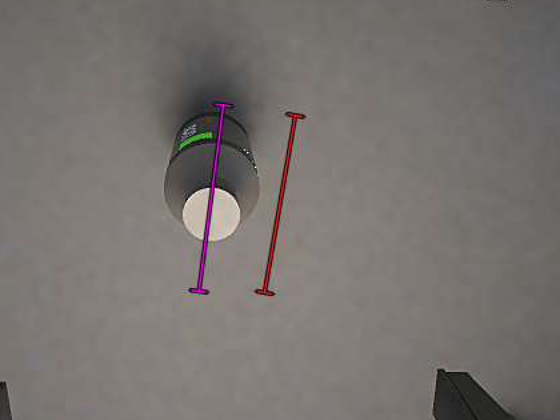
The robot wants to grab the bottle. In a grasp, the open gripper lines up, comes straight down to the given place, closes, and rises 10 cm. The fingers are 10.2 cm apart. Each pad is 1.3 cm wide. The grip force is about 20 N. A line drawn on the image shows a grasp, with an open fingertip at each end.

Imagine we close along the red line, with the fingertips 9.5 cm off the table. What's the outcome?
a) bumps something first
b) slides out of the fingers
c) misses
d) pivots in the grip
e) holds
c
